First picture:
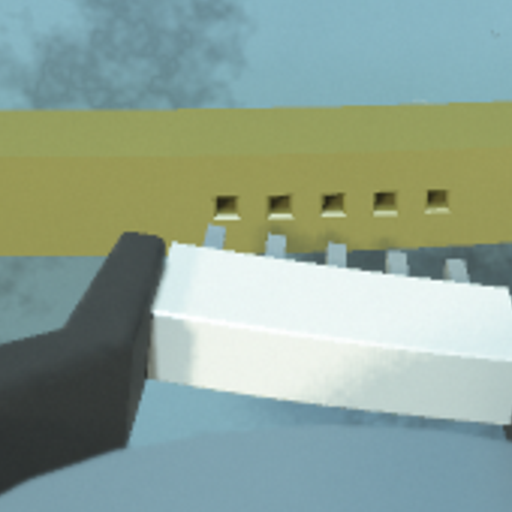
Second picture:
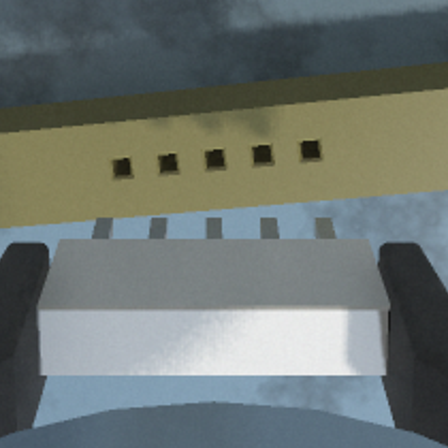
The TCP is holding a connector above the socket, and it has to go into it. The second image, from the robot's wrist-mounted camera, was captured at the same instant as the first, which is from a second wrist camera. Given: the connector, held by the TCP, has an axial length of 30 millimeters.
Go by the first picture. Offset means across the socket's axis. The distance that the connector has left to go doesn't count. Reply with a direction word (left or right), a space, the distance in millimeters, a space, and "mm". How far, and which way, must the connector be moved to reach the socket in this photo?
right 1.1 mm

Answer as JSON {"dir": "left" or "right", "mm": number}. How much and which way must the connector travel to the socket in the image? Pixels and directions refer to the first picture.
{"dir": "right", "mm": 1.1}

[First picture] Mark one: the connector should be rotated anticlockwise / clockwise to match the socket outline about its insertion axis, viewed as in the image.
anticlockwise

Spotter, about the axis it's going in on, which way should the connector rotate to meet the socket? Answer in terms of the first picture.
Counterclockwise

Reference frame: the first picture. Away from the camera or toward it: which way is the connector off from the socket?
toward

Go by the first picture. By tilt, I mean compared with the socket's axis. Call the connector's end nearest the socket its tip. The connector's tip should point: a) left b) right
a

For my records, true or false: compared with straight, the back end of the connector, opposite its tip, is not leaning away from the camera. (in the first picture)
True

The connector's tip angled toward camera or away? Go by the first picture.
away
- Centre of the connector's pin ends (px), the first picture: (335, 251)
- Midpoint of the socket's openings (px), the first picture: (333, 205)
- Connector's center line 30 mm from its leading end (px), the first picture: (335, 373)
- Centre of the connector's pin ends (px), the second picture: (213, 225)
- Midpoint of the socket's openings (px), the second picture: (214, 159)
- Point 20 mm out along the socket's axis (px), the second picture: (198, 205)
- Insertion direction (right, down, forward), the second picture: [0.12, -0.15, 0.98]
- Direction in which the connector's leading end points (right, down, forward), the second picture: [0.00, -0.21, 0.98]
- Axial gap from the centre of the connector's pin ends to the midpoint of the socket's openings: 19.5 mm
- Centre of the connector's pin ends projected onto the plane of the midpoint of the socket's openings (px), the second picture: (227, 178)
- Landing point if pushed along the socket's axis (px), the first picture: (321, 185)

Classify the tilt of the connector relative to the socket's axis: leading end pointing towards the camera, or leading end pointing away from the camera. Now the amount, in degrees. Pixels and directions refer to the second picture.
Towards, 1 degree
